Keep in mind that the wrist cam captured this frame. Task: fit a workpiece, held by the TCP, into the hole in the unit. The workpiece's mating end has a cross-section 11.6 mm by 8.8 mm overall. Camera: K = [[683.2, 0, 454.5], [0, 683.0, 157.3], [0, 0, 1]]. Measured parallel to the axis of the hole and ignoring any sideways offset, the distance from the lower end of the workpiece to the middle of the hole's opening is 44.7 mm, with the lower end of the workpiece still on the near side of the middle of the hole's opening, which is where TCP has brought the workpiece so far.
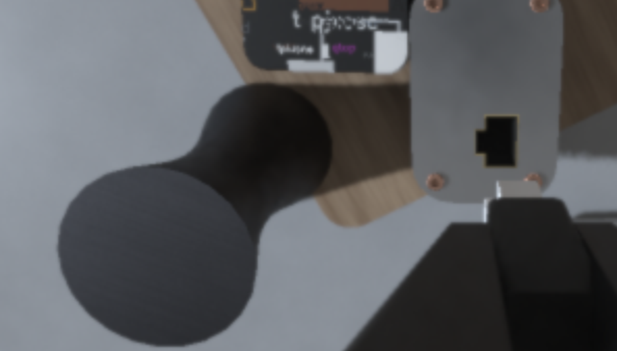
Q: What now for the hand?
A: It's lined up and straight, so guide it straight in.

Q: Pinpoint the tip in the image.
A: (516, 211)

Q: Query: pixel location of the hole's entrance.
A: (501, 142)

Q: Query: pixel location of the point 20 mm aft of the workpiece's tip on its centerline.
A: (528, 262)

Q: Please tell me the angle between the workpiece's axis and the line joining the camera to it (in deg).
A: 21.9

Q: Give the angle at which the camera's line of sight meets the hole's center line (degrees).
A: 15.9

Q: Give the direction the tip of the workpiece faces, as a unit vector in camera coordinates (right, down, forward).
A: [0.00, -0.29, 0.96]

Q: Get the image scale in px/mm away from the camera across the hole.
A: 4.1

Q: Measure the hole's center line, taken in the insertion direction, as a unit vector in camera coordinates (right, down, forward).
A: [0.00, -0.29, 0.96]

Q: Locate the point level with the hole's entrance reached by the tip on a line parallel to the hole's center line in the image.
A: (499, 142)

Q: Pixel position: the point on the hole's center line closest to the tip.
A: (517, 211)
